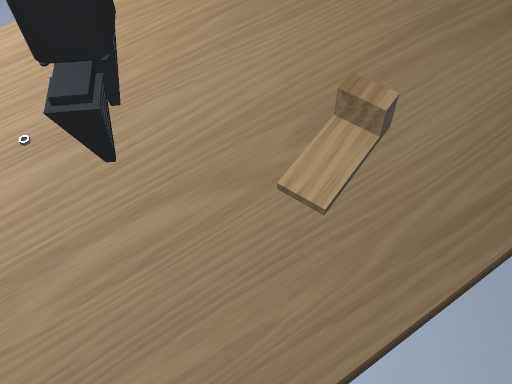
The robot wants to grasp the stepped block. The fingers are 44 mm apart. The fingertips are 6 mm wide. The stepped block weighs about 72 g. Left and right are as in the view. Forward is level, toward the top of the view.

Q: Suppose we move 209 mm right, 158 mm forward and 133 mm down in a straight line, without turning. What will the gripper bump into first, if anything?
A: The stepped block
